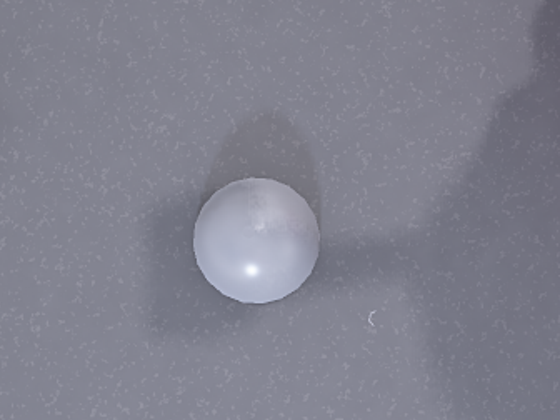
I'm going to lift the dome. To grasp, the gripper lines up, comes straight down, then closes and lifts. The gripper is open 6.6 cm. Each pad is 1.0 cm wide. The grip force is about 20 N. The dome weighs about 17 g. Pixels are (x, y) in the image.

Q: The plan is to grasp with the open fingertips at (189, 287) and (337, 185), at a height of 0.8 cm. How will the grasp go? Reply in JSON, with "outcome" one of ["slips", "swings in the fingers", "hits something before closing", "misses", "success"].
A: {"outcome": "success"}
